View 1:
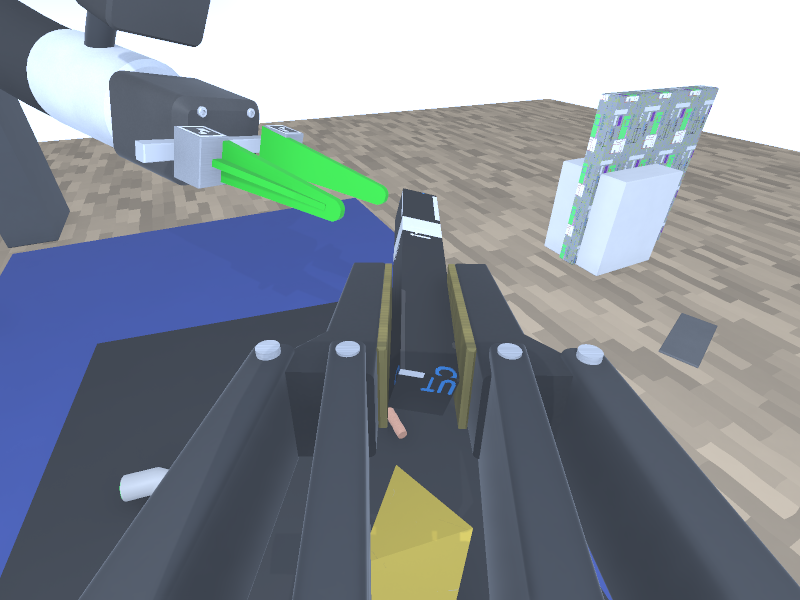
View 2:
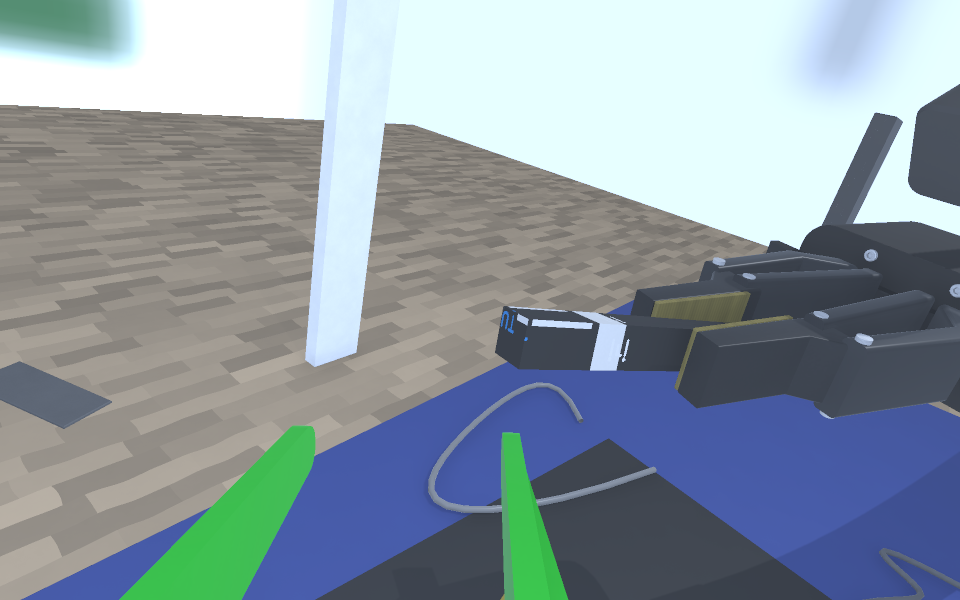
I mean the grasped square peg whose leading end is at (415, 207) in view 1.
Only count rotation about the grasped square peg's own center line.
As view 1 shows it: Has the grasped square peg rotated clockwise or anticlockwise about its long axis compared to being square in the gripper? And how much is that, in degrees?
clockwise, 13°
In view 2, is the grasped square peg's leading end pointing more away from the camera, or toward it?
toward
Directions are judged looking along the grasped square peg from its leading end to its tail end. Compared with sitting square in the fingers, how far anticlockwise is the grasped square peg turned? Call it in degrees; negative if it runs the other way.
13
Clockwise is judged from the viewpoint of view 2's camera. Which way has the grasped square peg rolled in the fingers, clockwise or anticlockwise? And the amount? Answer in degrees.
anticlockwise, 13°
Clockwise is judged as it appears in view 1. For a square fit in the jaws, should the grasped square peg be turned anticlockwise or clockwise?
anticlockwise
